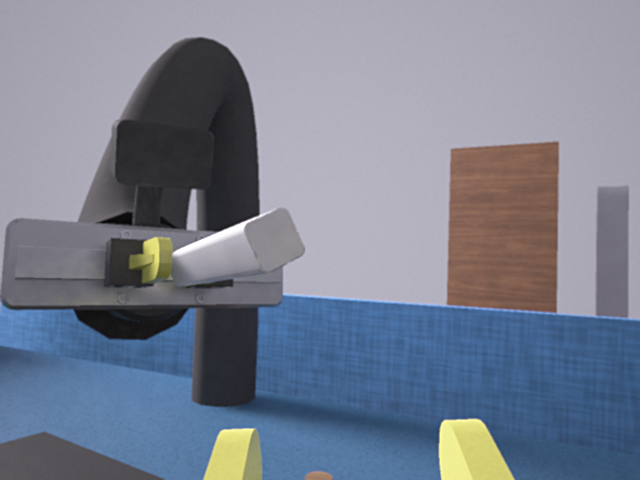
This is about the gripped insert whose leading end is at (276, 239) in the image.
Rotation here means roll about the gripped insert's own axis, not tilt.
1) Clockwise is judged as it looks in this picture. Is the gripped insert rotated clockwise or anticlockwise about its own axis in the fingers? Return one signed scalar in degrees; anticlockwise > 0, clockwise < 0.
27

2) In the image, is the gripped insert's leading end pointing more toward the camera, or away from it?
Toward

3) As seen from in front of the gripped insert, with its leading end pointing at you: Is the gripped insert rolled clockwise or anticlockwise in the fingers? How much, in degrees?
27 degrees anticlockwise

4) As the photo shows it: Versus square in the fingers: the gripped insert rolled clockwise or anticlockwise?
Anticlockwise

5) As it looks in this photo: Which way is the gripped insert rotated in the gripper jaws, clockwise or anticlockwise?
Anticlockwise
